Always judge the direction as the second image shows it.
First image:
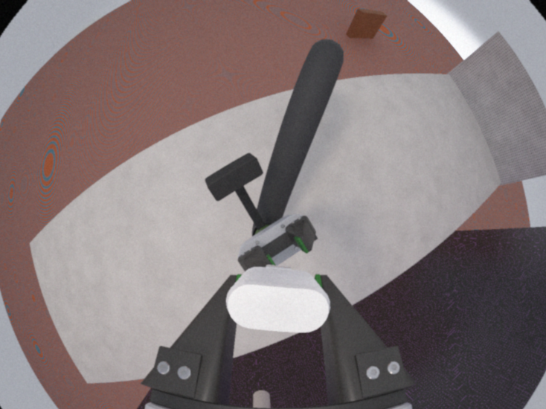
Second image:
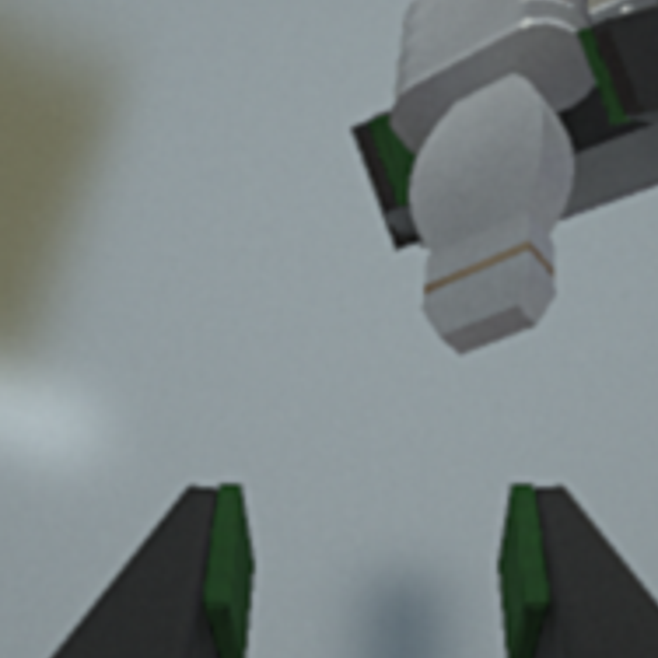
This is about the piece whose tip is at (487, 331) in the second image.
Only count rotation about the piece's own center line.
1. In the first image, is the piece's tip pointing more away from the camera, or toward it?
away
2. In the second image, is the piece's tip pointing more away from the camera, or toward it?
toward
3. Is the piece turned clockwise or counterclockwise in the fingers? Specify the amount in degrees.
counterclockwise, 5 degrees
